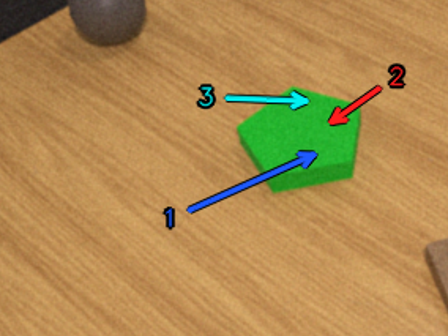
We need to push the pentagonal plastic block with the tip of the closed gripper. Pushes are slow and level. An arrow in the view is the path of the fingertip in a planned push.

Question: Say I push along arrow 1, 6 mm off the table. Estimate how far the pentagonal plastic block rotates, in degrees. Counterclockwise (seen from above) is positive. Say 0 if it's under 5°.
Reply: 19
